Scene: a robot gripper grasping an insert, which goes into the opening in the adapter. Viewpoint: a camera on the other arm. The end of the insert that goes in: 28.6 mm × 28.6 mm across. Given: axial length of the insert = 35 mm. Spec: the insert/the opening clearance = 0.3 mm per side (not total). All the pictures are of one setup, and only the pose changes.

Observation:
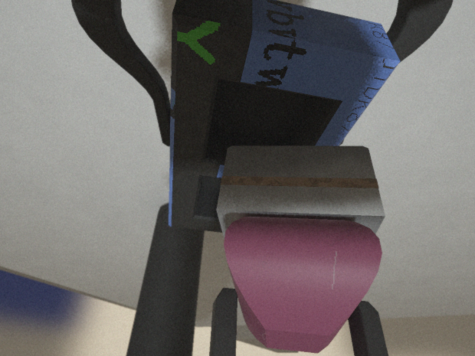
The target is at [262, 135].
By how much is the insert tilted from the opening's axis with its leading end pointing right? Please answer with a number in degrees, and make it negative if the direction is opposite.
4
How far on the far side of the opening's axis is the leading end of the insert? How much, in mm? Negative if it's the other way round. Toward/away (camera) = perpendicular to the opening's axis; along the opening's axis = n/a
2
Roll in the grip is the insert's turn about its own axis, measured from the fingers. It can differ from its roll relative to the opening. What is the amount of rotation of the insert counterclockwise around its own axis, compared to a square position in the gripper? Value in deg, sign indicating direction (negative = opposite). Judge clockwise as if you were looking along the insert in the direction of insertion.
17
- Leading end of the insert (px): [292, 185]
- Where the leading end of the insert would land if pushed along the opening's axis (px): [287, 139]

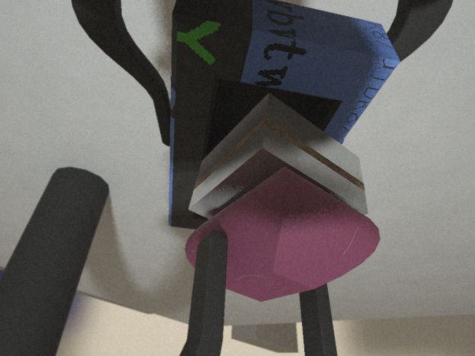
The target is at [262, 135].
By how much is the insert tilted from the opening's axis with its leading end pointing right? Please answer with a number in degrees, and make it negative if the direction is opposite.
6
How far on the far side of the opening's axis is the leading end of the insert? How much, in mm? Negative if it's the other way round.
1
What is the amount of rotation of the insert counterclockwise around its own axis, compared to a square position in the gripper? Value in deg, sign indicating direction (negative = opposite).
0
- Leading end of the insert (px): [275, 155]
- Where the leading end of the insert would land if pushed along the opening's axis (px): [274, 136]

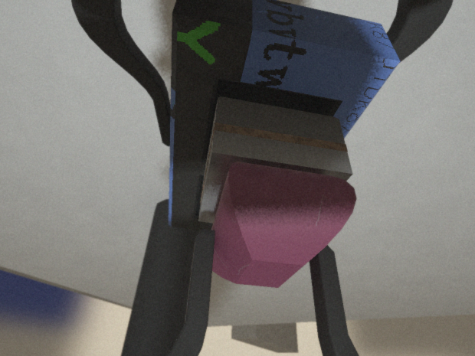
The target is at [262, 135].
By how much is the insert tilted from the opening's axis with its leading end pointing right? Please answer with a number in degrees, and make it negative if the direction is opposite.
0
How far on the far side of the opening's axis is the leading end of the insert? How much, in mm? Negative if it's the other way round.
0
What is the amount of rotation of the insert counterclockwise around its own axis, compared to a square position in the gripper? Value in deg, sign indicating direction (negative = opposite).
0
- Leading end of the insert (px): [263, 145]
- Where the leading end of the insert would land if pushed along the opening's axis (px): [262, 135]

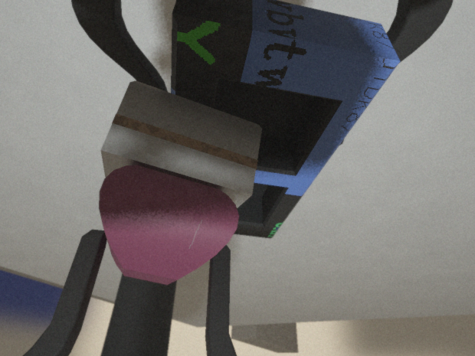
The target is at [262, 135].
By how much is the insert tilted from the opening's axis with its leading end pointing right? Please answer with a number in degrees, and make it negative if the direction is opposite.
7
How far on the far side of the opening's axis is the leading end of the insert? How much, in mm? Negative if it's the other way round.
-4
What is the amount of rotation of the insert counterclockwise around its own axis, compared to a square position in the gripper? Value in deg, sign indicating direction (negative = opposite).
-8
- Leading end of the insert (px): [188, 136]
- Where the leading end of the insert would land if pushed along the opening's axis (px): [191, 120]

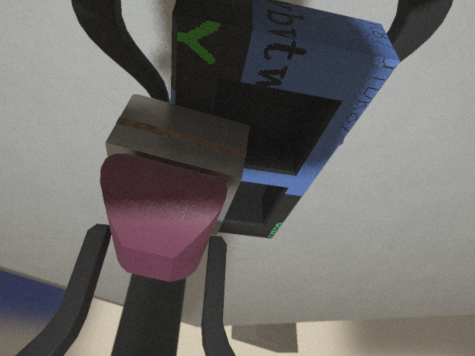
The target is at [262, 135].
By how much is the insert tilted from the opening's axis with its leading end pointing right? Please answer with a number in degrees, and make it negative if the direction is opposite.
6
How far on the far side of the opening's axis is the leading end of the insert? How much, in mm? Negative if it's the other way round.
4
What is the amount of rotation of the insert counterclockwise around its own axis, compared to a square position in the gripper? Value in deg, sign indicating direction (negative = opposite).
-5
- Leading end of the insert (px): [187, 146]
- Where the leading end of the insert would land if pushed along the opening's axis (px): [188, 139]

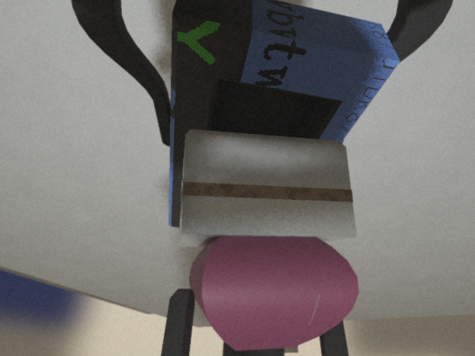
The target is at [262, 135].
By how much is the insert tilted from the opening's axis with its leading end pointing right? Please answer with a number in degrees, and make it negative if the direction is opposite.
-1
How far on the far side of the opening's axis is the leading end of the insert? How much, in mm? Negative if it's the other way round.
-9
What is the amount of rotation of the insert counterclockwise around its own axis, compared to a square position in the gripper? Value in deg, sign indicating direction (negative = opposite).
-20
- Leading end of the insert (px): [249, 161]
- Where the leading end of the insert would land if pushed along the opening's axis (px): [249, 110]

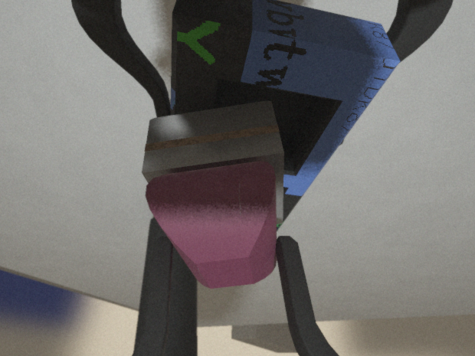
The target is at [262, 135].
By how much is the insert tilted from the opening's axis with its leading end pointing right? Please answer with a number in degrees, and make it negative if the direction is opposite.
-6
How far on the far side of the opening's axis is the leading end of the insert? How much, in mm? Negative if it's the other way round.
1
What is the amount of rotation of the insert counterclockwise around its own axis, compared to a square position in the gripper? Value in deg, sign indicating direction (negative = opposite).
14
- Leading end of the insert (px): [219, 148]
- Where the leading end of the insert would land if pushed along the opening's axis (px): [220, 137]

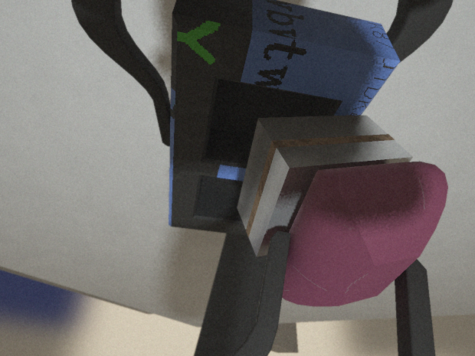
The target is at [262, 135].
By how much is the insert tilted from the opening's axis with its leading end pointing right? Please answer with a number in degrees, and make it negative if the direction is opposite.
-20
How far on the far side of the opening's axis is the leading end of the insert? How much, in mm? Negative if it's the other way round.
3
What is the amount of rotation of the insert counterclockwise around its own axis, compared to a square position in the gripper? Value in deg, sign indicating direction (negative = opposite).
-7
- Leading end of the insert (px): [295, 161]
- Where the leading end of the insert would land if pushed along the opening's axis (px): [292, 139]
